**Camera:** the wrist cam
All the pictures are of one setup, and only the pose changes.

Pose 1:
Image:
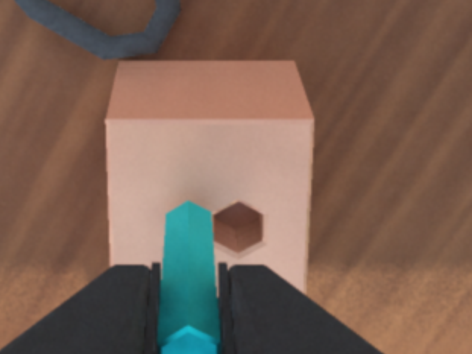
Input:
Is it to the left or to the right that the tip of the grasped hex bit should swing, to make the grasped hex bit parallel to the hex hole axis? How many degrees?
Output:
0°
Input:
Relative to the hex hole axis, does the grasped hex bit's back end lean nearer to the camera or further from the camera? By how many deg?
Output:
nearer, 6°
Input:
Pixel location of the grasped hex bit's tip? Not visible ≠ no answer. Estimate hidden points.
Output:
(189, 224)
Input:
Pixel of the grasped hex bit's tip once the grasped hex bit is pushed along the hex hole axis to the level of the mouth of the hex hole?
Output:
(189, 218)

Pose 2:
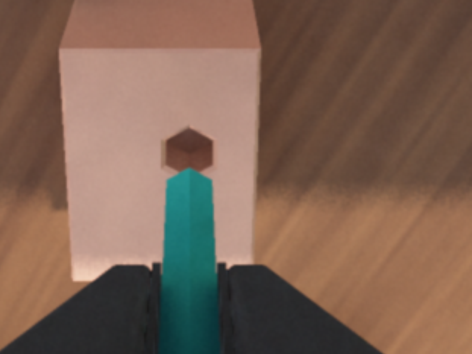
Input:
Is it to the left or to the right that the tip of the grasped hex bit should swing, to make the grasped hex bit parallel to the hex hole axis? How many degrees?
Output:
0°
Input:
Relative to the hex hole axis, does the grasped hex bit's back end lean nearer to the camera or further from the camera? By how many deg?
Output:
0°
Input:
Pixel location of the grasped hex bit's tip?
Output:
(189, 190)
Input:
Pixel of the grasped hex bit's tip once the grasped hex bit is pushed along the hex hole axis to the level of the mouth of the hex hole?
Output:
(189, 154)

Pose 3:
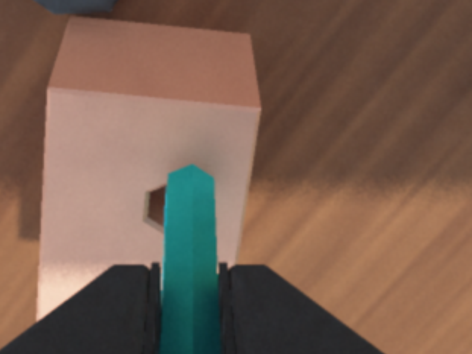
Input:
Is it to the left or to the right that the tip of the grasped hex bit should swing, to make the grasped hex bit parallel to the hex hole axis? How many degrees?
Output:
0°
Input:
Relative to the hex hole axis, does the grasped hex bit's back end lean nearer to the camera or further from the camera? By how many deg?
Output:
further, 1°
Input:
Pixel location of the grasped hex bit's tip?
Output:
(189, 185)
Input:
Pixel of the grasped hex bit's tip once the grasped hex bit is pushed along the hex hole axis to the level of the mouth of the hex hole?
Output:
(189, 183)

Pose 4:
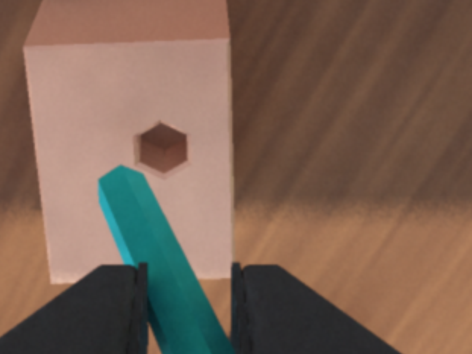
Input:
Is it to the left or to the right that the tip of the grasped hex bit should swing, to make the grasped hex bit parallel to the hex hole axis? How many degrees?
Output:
right, 16°
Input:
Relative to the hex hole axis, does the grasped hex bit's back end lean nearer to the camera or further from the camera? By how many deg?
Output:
further, 1°
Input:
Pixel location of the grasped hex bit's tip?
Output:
(120, 186)
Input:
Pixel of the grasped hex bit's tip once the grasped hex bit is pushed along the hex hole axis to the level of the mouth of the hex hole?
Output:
(124, 156)

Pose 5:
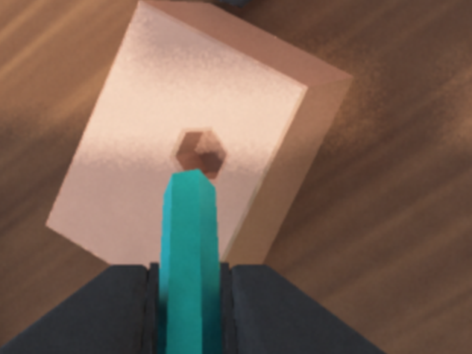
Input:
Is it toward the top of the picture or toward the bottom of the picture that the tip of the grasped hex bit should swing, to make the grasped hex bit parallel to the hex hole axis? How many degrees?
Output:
down, 25°
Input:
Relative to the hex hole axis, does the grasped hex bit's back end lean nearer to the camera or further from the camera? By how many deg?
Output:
nearer, 13°
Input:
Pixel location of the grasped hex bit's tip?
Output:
(189, 190)
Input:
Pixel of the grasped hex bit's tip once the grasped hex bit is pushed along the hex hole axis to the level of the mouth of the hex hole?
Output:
(213, 180)

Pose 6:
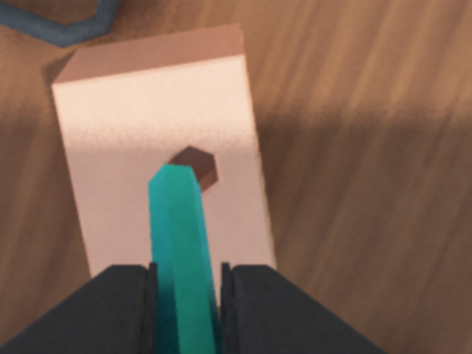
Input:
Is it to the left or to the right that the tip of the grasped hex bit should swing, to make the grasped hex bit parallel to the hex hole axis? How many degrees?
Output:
right, 7°
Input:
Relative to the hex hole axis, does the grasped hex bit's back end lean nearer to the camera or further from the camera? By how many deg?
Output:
further, 11°
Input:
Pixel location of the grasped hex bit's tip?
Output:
(173, 184)
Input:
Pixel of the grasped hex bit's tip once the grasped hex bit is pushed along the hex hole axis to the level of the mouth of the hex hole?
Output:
(177, 157)

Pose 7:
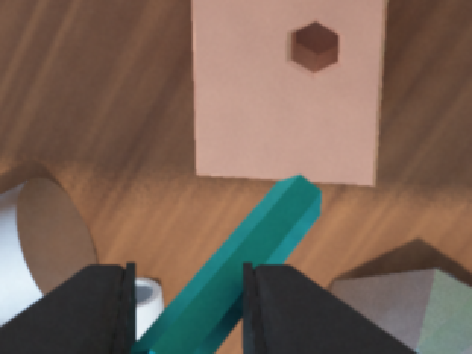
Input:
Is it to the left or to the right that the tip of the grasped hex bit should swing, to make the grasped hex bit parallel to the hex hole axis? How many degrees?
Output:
left, 15°
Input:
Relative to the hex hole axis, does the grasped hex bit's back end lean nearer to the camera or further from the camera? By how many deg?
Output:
further, 3°
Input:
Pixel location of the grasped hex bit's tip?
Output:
(300, 196)
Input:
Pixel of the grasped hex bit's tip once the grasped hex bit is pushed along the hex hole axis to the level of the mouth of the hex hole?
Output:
(313, 130)

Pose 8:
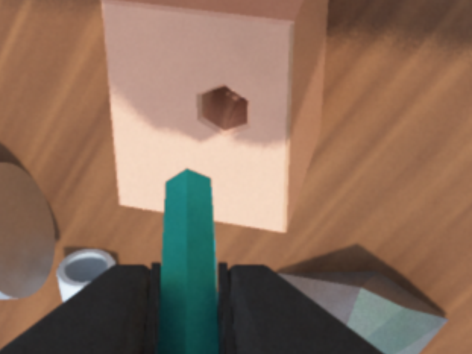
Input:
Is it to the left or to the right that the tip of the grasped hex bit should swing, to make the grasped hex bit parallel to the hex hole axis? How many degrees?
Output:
right, 11°
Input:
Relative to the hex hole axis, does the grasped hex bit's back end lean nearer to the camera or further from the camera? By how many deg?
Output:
nearer, 17°
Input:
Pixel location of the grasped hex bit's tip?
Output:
(189, 190)
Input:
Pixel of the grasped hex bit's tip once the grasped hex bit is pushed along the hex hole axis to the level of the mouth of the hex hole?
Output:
(223, 118)
